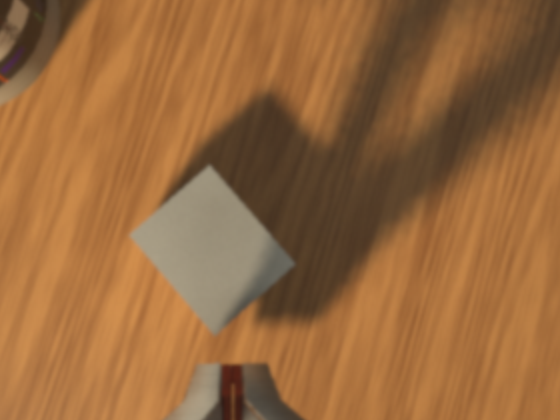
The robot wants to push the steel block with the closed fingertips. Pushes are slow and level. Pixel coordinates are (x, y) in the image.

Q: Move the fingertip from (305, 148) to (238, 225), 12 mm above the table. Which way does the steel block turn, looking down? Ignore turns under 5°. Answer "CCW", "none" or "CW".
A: none
